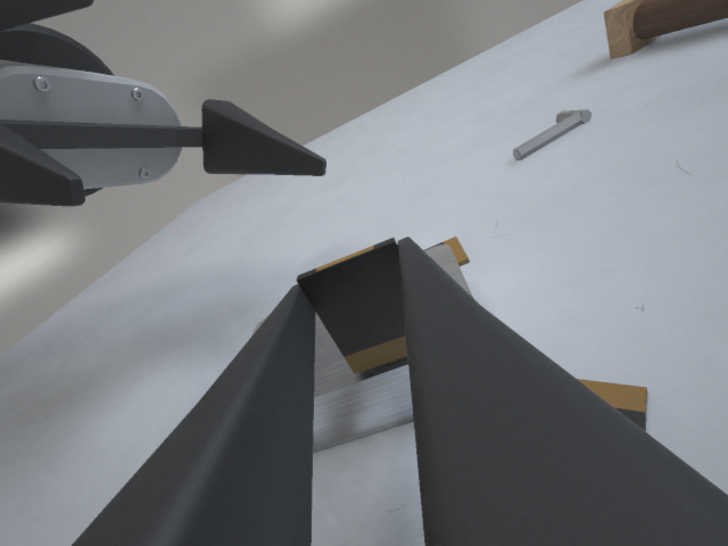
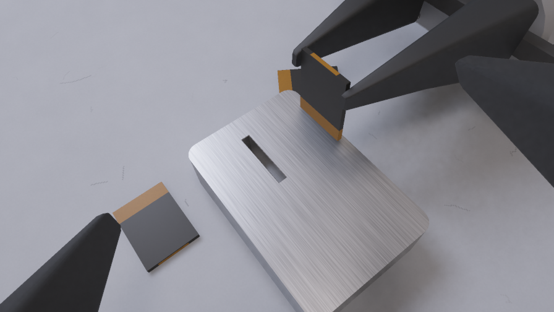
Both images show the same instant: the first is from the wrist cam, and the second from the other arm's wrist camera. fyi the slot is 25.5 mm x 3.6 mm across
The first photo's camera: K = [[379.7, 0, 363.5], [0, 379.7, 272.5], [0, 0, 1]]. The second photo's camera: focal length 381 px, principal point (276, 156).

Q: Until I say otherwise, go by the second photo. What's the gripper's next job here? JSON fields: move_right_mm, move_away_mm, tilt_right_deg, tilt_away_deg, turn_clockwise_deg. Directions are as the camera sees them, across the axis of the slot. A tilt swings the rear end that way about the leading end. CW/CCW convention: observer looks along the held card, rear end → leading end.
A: {"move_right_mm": -23.5, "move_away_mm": -16.9, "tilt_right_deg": 0, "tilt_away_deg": -3, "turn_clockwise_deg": 0}
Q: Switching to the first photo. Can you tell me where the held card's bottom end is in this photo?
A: (396, 357)
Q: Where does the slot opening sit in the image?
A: (394, 298)
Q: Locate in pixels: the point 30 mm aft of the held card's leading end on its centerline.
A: (347, 265)
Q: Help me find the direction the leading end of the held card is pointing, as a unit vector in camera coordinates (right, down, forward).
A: [0.41, 0.79, 0.46]
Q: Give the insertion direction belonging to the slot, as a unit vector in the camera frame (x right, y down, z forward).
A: [0.44, 0.79, 0.43]
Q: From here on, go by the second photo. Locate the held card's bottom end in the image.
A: (320, 122)
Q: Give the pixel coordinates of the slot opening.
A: (263, 157)
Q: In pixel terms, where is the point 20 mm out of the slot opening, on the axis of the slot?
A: (259, 128)
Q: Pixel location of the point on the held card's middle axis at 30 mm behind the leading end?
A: (324, 68)
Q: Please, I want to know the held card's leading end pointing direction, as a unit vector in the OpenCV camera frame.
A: [0.04, 0.57, 0.82]
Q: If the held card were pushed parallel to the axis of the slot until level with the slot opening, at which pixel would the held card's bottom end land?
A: (319, 123)
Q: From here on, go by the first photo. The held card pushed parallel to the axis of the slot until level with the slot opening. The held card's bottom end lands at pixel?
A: (397, 359)
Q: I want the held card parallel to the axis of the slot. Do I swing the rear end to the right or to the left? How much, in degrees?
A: Left, 1.5 degrees
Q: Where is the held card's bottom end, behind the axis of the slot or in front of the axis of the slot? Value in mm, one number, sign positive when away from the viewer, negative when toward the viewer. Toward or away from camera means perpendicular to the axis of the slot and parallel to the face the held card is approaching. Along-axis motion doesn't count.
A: -27.9
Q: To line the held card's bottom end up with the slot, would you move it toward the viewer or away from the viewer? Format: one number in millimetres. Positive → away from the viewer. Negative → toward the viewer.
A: 27.9
